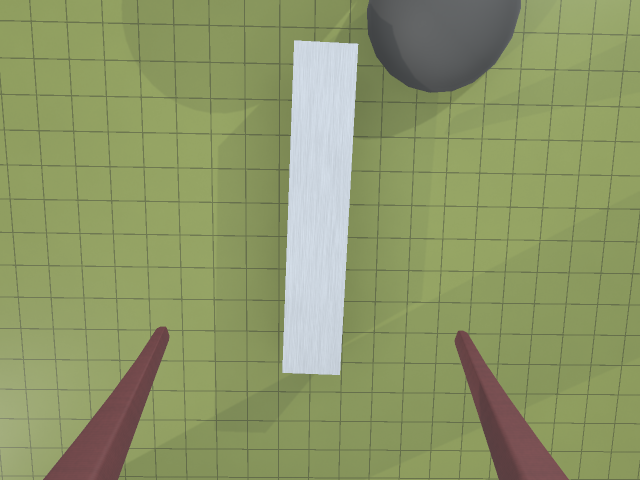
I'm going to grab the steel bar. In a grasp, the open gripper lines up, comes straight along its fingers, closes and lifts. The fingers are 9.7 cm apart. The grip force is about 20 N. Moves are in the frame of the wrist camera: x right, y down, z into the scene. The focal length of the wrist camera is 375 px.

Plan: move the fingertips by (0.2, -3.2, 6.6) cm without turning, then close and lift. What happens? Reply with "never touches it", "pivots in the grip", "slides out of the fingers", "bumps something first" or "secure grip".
secure grip

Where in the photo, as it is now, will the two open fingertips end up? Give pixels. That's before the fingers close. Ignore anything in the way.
(223, 237) and (412, 240)
